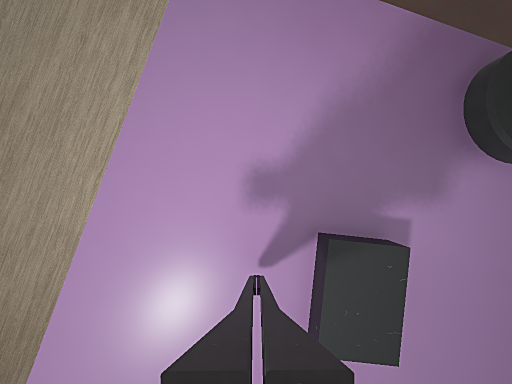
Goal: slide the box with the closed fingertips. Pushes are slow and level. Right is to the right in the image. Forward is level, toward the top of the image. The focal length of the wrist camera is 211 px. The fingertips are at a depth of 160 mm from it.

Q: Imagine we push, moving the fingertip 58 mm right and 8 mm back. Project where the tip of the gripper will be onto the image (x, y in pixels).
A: (333, 289)

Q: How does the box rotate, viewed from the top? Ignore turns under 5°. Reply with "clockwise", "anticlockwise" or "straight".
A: straight

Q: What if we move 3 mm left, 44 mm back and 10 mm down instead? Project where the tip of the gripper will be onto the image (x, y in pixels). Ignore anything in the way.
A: (252, 328)

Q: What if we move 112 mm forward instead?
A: (256, 131)
